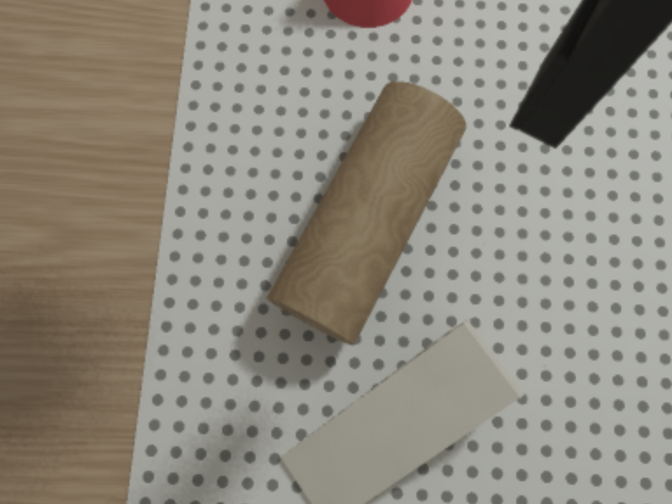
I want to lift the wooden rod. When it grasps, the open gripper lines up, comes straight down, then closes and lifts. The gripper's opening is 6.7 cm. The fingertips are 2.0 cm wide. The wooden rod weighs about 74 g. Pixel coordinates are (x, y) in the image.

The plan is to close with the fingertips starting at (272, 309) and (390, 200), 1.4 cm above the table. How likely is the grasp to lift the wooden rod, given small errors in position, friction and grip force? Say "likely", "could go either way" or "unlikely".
unlikely
